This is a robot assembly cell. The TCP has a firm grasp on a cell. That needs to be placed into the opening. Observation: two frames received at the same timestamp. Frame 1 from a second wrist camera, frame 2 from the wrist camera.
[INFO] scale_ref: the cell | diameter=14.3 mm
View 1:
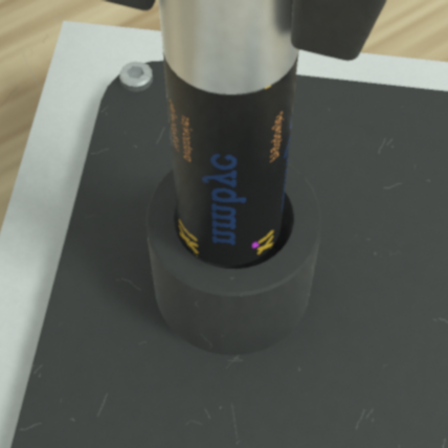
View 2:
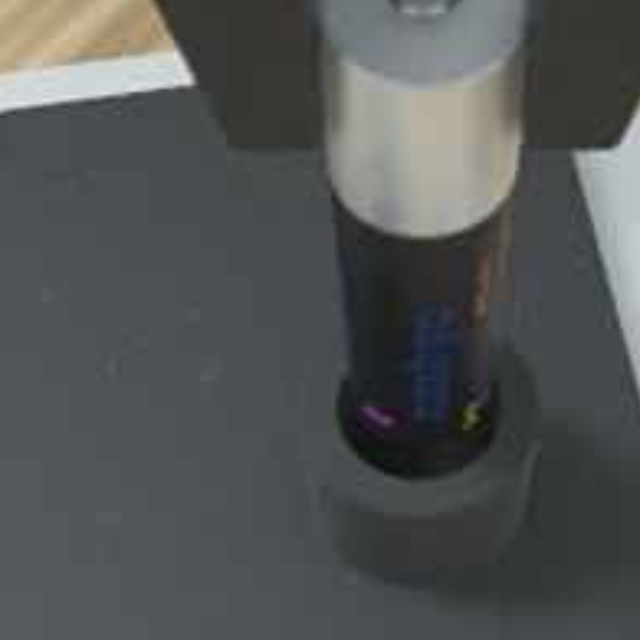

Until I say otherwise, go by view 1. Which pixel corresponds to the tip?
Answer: [229, 222]
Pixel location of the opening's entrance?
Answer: [233, 216]
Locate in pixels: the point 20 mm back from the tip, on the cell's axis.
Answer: [230, 130]
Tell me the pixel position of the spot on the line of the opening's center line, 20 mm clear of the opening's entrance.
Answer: [235, 126]
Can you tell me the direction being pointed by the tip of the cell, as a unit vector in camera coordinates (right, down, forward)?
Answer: [0.00, 0.46, 0.89]
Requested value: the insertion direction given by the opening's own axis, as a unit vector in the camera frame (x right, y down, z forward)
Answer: [0.00, 0.45, 0.89]
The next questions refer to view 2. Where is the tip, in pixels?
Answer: [420, 385]
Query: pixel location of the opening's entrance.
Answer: [419, 406]
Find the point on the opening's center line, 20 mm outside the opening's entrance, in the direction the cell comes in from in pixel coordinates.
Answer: [419, 293]
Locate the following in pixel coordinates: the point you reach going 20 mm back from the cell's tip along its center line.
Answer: [421, 270]
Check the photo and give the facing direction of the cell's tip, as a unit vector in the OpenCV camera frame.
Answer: [0.00, 0.38, 0.92]
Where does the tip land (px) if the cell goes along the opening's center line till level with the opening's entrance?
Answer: [420, 391]
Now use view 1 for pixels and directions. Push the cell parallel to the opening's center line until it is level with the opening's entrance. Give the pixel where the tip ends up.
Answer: [229, 226]
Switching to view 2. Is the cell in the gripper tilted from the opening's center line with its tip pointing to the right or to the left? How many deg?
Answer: 0°
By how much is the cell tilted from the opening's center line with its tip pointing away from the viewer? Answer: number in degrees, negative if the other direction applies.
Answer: 0
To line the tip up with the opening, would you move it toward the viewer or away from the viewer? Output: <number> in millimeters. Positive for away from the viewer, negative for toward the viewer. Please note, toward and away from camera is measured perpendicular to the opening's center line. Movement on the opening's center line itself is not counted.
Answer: -1.7
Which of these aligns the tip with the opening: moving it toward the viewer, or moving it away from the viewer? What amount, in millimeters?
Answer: 1.7 mm toward
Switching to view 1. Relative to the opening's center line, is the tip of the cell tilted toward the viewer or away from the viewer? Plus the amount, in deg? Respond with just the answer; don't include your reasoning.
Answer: 0°
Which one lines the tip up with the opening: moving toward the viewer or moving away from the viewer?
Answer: Away
